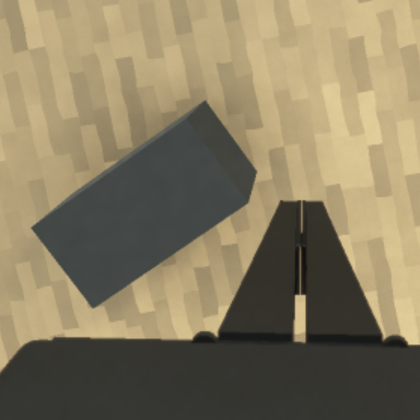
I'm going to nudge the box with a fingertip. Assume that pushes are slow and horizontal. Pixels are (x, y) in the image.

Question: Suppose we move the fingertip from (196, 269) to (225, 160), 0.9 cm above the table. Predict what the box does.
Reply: It slides, and turns counterclockwise by about 25° (seen from above).
